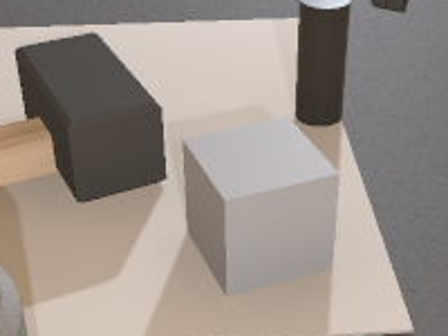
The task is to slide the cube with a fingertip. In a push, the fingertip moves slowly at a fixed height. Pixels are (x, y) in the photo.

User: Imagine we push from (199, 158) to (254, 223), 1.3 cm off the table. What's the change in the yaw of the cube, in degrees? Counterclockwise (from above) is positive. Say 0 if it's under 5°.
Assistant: 0
